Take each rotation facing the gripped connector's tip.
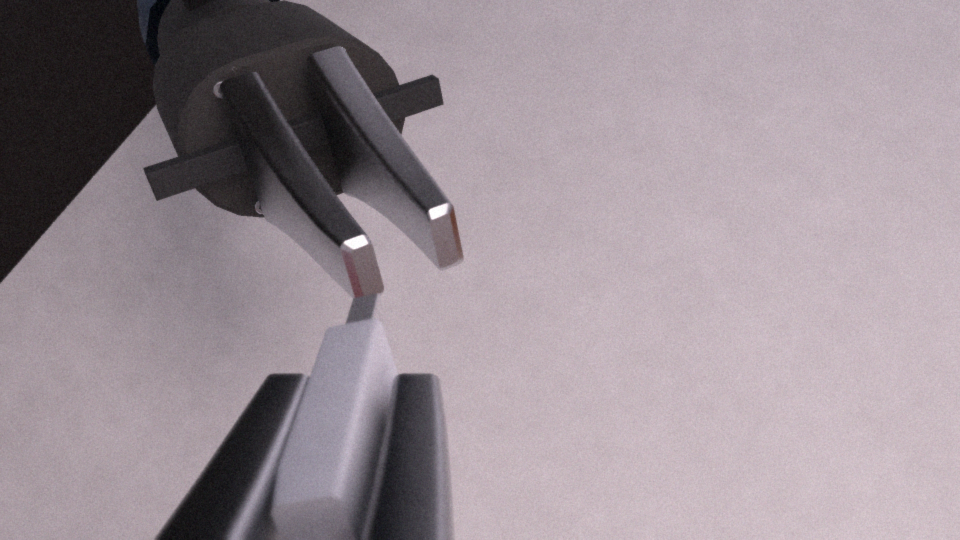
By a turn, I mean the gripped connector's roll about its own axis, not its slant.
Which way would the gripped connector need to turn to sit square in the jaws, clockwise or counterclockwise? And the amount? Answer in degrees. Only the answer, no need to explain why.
12° counterclockwise

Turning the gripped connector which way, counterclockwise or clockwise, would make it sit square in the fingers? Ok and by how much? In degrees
12° counterclockwise
